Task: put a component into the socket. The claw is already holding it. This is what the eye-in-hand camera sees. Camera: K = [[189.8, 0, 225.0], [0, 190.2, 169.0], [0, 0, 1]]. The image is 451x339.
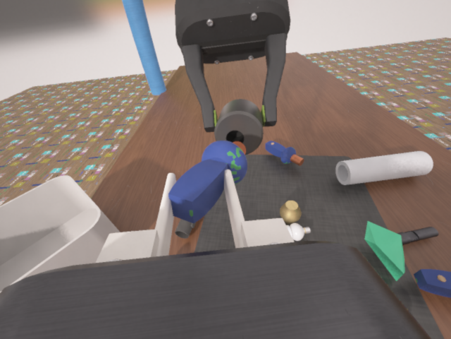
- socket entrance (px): [235, 138]
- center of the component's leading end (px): [238, 149]
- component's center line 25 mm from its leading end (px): [223, 164]
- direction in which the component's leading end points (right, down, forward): [0.39, -0.44, 0.81]
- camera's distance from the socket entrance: 14.6 cm
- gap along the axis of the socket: 13.2 mm
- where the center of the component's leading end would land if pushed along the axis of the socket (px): [239, 140]
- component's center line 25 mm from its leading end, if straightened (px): [235, 170]
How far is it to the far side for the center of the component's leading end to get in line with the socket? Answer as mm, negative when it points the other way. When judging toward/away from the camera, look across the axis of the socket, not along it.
-1.1
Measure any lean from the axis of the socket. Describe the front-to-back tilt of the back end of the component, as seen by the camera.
Leaning toward the camera
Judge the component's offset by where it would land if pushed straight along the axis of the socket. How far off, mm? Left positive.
-3.2 mm
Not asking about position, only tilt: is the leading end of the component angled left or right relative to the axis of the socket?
right
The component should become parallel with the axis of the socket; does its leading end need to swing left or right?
left
